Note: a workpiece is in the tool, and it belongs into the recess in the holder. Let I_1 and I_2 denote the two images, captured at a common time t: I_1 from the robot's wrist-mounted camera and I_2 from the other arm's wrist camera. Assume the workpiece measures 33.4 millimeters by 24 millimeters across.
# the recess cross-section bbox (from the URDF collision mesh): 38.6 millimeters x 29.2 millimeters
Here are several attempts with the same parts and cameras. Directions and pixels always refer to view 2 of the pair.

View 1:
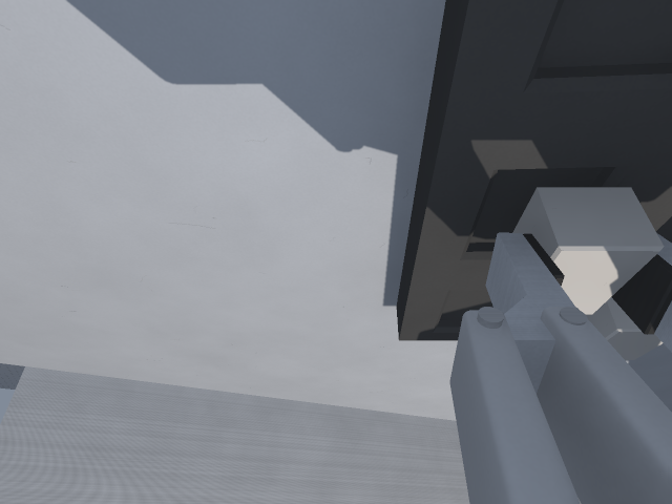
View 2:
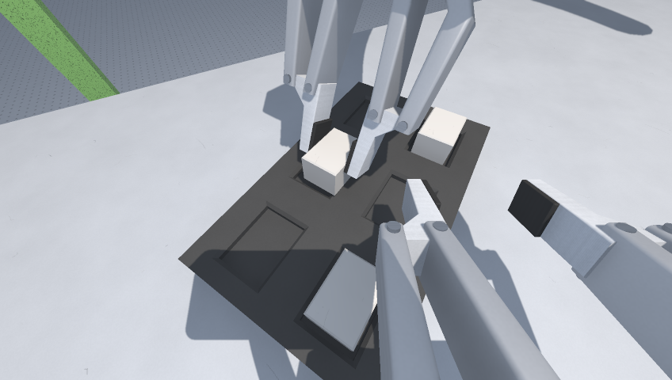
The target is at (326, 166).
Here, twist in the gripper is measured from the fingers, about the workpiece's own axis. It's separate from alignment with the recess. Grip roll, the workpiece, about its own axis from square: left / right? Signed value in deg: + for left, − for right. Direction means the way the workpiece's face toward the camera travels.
0
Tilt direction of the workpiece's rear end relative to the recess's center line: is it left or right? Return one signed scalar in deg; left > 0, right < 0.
-1
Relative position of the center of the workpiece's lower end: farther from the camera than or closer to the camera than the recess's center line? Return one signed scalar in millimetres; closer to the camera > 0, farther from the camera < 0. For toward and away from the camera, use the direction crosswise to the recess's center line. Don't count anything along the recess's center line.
5
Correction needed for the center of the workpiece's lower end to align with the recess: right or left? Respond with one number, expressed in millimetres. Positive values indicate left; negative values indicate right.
5
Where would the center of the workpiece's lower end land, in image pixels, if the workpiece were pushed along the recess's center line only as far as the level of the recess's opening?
(334, 172)
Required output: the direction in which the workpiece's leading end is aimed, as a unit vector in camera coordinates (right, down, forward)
[-0.02, 0.59, 0.81]
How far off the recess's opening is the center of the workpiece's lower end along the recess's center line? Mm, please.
1 mm

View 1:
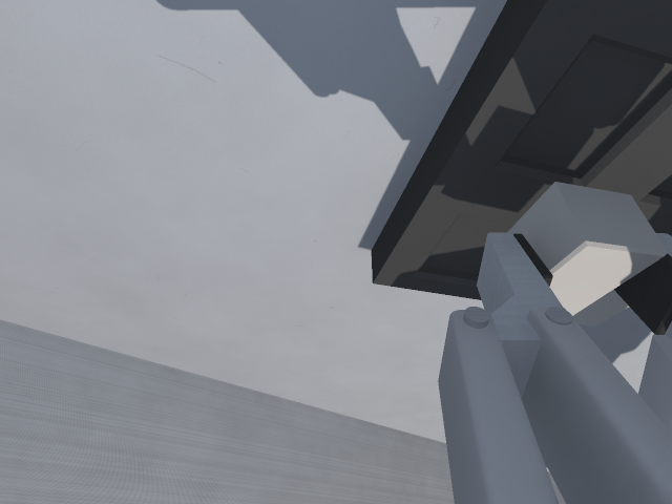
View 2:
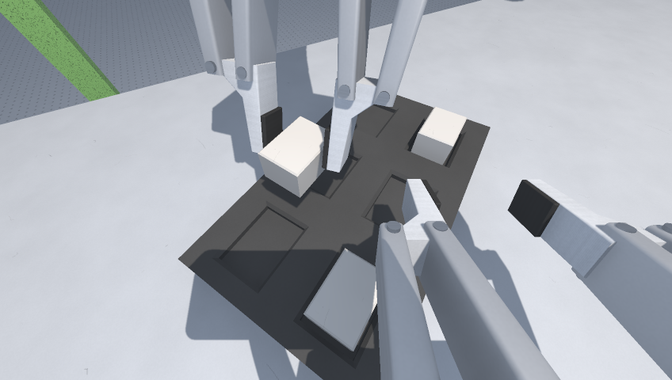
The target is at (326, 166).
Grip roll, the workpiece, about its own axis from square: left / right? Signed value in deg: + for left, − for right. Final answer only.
16
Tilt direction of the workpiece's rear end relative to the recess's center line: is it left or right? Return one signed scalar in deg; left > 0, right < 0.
-3
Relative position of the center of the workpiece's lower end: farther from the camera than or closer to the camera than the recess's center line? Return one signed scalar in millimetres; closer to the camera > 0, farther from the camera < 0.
15
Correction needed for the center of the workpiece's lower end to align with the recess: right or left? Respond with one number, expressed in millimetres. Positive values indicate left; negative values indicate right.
-16
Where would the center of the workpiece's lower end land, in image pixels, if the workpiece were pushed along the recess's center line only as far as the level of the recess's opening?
(305, 187)
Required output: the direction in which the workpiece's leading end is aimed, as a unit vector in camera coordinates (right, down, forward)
[-0.06, 0.53, 0.84]
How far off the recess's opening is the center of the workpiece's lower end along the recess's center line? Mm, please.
20 mm

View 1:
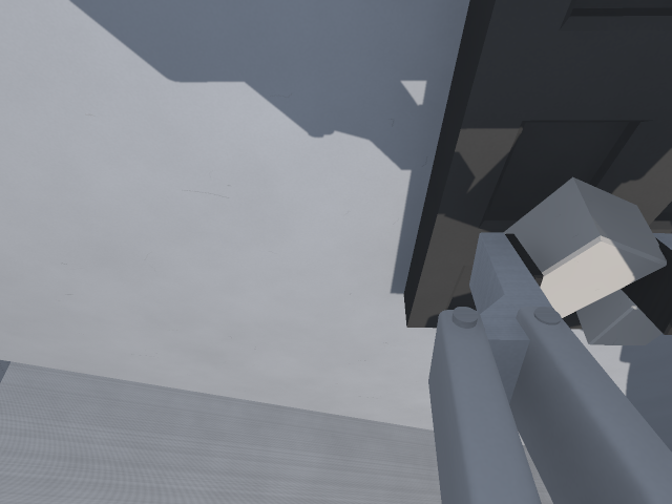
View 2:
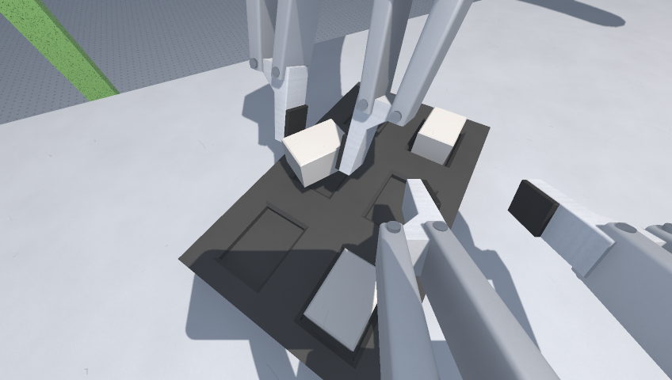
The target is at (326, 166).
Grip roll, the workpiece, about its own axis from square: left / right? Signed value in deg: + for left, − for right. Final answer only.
26
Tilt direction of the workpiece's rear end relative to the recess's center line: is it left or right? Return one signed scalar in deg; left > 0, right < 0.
0
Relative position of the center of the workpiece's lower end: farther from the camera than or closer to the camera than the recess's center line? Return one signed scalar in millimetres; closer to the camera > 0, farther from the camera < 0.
6
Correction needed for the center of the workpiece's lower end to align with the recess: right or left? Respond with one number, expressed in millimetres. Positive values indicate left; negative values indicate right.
-5
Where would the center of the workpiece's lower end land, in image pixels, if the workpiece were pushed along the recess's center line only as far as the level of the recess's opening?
(320, 173)
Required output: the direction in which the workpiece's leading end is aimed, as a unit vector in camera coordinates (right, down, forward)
[0.00, 0.56, 0.83]
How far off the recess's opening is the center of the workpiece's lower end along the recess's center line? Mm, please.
10 mm

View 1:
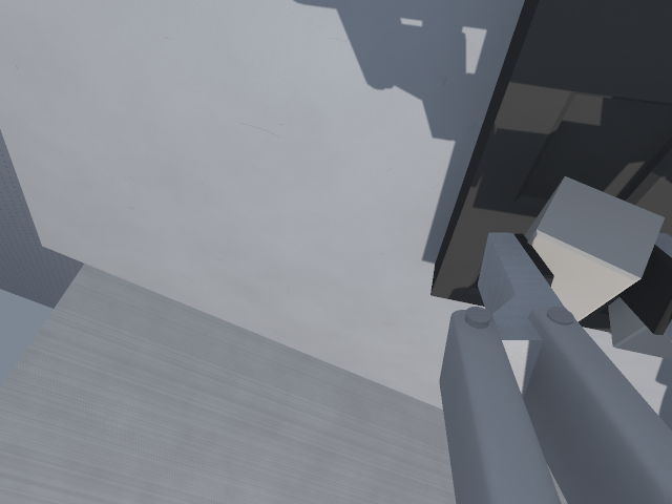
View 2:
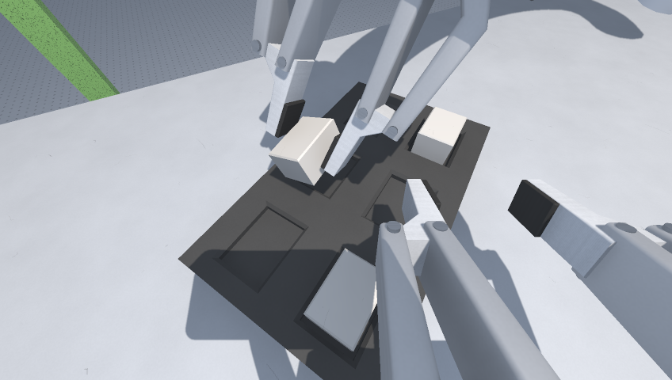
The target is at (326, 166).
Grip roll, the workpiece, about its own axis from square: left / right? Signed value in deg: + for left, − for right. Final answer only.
-3
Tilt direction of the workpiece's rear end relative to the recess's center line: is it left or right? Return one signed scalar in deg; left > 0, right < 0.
19
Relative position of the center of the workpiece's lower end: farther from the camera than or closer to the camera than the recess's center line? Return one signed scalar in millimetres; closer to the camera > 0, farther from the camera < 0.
8
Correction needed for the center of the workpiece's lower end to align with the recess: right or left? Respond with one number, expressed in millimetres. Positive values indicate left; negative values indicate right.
-7
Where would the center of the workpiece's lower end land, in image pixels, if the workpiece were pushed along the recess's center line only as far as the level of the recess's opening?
(317, 176)
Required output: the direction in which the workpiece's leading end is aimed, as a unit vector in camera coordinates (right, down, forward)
[0.35, 0.61, 0.71]
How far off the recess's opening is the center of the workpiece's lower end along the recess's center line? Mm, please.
15 mm

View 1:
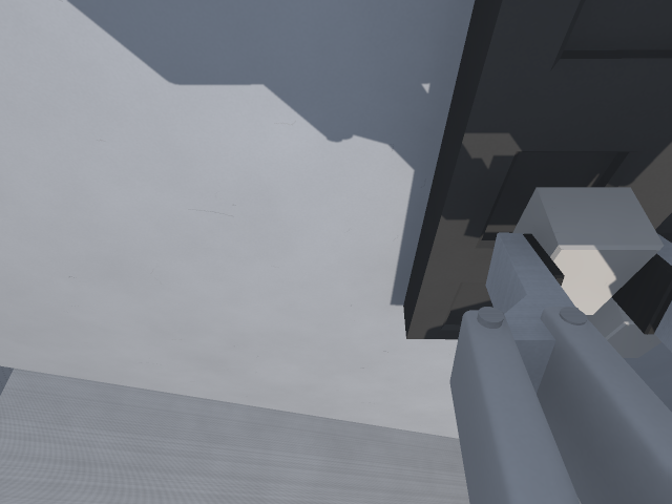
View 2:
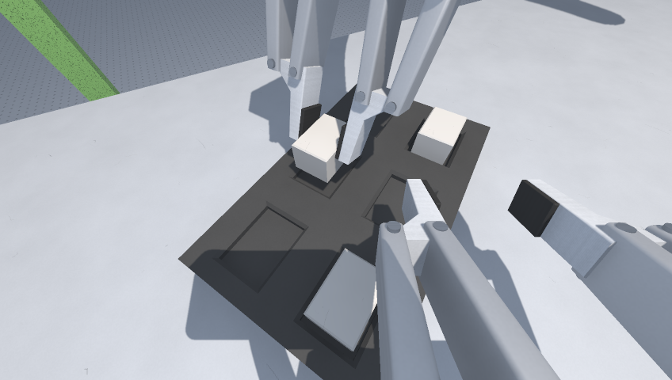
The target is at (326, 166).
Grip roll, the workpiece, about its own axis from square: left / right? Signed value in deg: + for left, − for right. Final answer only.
0
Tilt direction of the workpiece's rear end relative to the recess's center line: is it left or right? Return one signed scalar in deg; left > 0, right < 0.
0
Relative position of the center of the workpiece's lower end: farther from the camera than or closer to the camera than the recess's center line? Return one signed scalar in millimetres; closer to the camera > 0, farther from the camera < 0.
0
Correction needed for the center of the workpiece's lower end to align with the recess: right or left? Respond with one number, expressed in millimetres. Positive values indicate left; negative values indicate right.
0
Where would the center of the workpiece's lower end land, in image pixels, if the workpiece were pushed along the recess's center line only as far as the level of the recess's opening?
(326, 166)
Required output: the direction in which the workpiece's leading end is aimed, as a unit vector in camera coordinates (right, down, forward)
[0.00, 0.56, 0.83]
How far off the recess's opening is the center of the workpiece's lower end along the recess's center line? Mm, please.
8 mm
